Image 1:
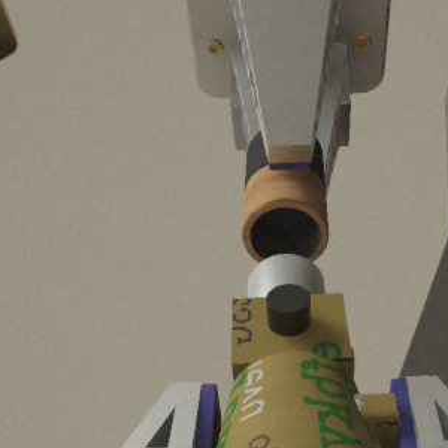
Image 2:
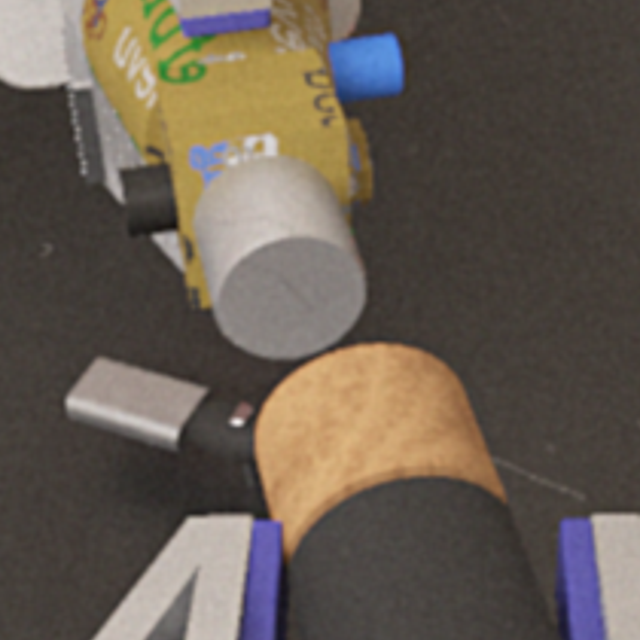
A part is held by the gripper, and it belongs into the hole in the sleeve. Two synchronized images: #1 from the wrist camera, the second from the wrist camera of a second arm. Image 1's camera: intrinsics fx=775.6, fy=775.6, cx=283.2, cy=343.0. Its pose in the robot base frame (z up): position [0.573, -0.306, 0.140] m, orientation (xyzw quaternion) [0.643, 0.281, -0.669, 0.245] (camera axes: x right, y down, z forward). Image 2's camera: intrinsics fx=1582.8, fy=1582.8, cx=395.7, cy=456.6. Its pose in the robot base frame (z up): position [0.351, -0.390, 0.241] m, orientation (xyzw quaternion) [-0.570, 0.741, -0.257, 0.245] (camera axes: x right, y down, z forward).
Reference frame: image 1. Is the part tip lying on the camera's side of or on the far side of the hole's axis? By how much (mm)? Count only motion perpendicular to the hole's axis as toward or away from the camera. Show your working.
Image 1: tip at (285, 283), hole at (285, 237)
Image 2: tip at (291, 299), hole at (361, 425)
Let g be the gap along the axis, d the offset away from image 1's camera, and s the offset to the right in image 1
s ≈ 0.0 mm
In image 1 it looks 8.6 mm out along the axis: 0.59 g + 0.81 d = 8.6
In image 2 it looks 13.1 mm out along the axis: 0.7 g - 0.12 d - 0.71 s = 13.1
Solving: g = 18.3 mm, d = -2.7 mm
Answer: camera's side, 2.7 mm
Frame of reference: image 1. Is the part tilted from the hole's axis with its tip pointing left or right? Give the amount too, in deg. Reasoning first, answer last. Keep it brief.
Tip at (285, 283)
30 mm back along its center line: (293, 401)
If it were straight, that would be at (286, 401)
The difference has a component of 7.3 px right
At about 6.21 px/mm, that's 7.3 / 6.21 = 1.2 mm
Its back end leans asin(1.2 / 30) = 2° that way, so its tip points left
Answer: left, 2 degrees
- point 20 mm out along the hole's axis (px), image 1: (285, 299)
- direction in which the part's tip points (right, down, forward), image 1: [-0.04, -0.69, 0.72]
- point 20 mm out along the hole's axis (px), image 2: (315, 282)
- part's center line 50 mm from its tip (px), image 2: (214, 47)
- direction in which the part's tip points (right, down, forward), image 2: [0.23, 0.65, -0.72]
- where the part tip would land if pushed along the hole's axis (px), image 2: (331, 431)
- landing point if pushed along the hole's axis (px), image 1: (285, 226)
